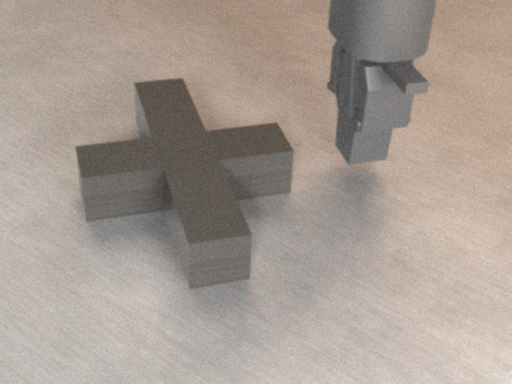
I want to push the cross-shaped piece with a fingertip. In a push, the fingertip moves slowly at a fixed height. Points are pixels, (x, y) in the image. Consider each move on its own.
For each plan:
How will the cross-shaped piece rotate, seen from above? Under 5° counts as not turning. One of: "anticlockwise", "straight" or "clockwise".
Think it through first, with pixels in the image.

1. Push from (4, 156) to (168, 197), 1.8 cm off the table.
Center of mass: (185, 170)
Looking along the push, its line passes 3.1 cm right of the center of mass.
Pushing on the right turns it counterclockwise.
Answer: anticlockwise

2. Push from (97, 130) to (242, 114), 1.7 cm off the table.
Center of mass: (185, 170)
Looking along the push, its line passes 4.6 cm left of the center of mass.
Pushing on the left turns it clockwise.
Answer: clockwise

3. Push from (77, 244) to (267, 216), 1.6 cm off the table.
Center of mass: (185, 170)
Looking along the push, its line passes 5.1 cm right of the center of mass.
Pushing on the right turns it counterclockwise.
Answer: anticlockwise

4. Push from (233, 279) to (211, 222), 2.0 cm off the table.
Center of mass: (185, 170)
Looking along the push, its line passes 0.1 cm right of the center of mass.
That leaves almost no lever to turn it.
Answer: straight

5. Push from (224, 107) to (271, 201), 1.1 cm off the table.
Center of mass: (185, 170)
Looking along the push, its line passes 3.8 cm left of the center of mass.
Pushing on the left turns it clockwise.
Answer: clockwise
